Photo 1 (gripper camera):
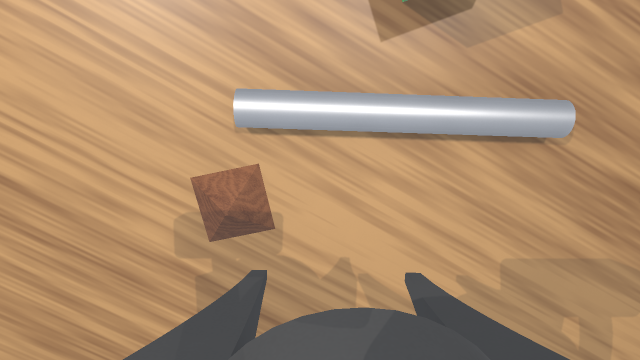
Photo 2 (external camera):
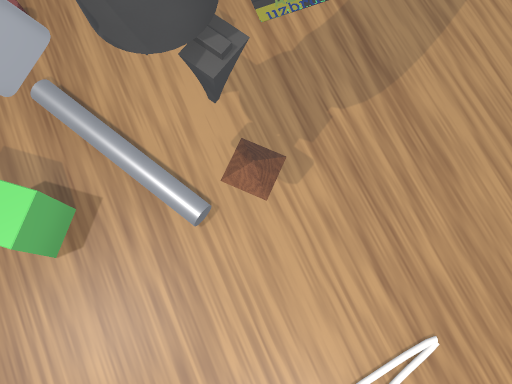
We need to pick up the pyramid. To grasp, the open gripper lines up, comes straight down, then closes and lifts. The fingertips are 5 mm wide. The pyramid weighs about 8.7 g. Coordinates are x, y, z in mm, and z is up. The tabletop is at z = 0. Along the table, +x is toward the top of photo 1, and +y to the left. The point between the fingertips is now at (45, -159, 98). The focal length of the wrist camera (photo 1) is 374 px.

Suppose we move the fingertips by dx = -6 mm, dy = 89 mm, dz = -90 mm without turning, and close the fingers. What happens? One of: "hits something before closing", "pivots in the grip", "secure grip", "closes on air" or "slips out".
hits something before closing

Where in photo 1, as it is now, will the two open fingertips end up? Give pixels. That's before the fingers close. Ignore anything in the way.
(144, 214) and (232, 216)

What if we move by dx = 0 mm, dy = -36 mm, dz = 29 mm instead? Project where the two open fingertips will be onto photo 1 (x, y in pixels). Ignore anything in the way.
(367, 317) and (536, 320)

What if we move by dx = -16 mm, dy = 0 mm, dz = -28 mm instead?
(275, 277) and (389, 279)
